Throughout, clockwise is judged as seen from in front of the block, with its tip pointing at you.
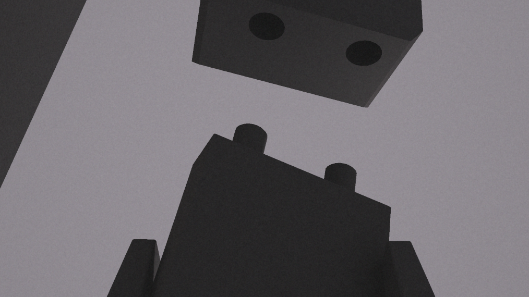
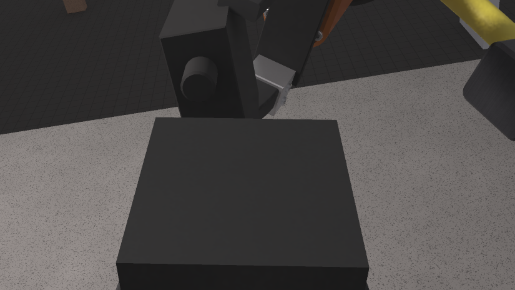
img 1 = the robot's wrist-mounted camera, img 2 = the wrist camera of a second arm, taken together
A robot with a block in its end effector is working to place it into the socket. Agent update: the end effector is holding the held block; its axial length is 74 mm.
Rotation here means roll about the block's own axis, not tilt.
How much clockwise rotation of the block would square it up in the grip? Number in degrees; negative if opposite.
25
